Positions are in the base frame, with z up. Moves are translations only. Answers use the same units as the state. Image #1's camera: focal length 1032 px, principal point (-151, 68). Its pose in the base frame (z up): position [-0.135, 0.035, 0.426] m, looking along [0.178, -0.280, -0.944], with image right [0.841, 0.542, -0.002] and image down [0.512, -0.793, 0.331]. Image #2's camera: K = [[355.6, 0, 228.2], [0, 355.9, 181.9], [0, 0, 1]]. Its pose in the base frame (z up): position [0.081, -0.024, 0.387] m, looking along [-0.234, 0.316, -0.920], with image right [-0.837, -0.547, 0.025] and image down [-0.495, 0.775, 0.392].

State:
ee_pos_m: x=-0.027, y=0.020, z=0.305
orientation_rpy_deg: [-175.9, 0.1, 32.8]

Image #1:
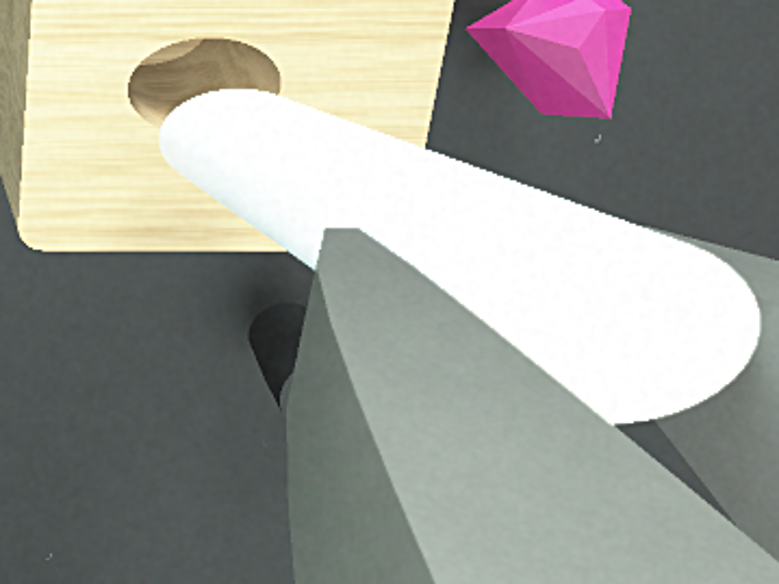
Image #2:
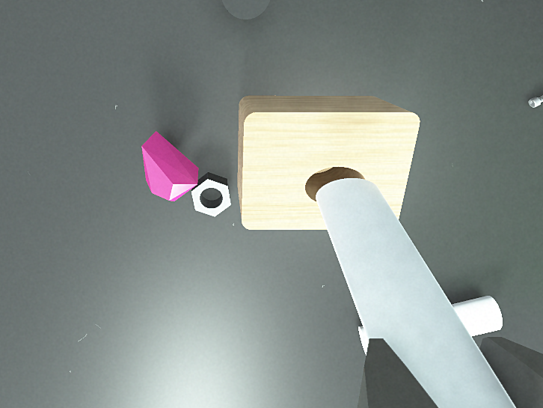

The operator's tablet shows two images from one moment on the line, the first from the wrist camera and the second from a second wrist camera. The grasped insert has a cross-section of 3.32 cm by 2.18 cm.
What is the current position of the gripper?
x=-0.027, y=0.020, z=0.305
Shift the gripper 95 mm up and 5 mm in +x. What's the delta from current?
x=0.005, y=0.000, z=0.095
